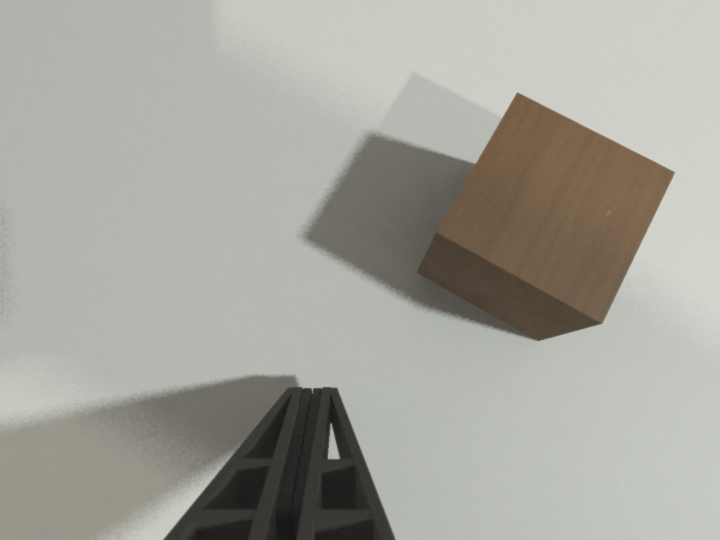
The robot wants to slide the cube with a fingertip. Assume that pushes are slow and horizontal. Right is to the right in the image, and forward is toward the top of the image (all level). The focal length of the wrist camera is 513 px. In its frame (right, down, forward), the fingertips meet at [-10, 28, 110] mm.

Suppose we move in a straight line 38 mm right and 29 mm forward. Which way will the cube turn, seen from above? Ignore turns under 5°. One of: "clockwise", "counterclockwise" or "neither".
neither
